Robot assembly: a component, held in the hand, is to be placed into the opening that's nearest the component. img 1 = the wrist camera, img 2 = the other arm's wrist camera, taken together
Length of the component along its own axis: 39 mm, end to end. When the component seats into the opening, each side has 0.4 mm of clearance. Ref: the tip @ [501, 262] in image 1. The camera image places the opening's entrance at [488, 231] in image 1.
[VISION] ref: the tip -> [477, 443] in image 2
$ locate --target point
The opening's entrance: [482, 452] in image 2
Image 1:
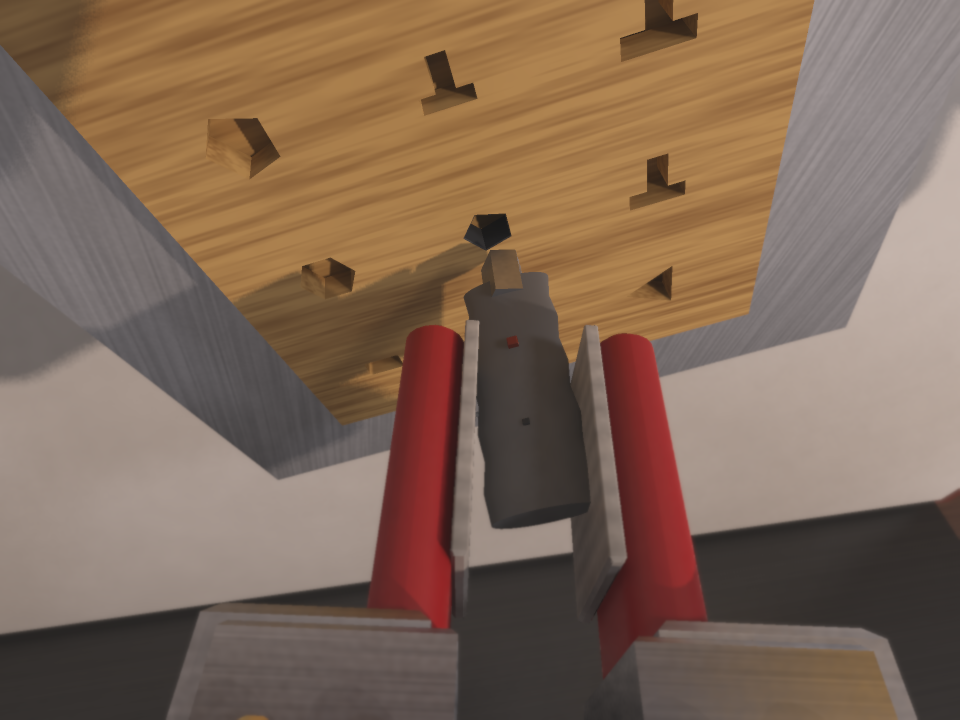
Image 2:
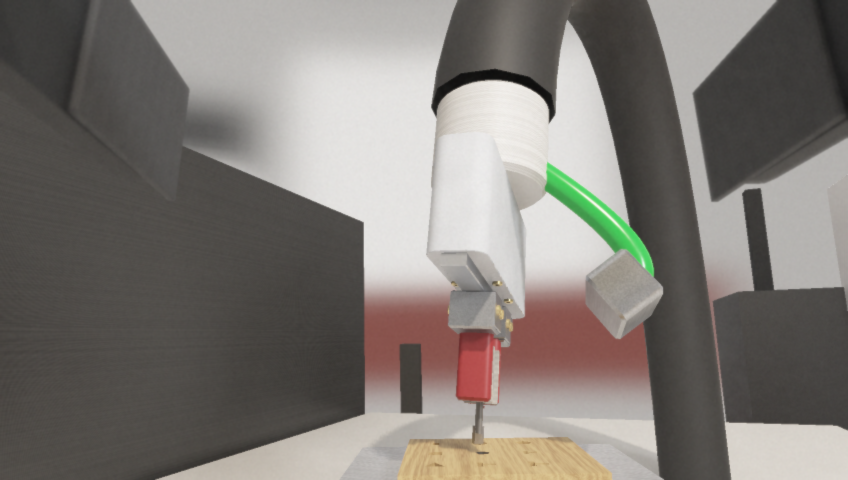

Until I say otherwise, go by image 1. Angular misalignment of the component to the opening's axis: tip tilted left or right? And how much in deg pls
right, 3 deg
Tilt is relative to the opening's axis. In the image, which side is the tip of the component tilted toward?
Right
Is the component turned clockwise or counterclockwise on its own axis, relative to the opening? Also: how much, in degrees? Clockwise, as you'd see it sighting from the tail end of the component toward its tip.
counterclockwise, 2 deg
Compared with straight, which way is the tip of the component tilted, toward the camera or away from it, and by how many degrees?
Away from the camera, 5°
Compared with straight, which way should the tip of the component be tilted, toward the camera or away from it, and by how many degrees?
Toward the camera, 5°
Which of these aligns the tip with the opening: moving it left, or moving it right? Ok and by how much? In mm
left, 1 mm
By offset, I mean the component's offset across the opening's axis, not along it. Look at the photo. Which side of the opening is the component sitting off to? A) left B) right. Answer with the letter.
B
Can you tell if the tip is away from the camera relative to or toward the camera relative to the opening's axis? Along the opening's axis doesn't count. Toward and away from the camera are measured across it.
away
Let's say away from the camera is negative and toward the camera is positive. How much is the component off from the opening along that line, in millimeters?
-2 mm
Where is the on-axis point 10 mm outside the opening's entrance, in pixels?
[501, 281]
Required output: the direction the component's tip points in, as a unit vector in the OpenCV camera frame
[-0.09, -0.76, 0.65]
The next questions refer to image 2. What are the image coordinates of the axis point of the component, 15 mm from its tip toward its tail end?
[479, 411]
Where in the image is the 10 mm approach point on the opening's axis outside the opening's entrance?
[481, 431]
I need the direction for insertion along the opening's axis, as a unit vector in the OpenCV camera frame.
[0.02, 0.99, -0.17]
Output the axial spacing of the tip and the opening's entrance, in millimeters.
4 mm
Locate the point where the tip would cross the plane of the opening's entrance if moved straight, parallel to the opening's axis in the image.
[478, 453]
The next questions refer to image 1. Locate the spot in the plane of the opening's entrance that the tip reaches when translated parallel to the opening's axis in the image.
[495, 241]
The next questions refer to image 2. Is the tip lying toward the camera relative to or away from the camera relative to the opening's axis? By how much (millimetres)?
toward, 1 mm
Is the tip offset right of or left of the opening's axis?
left
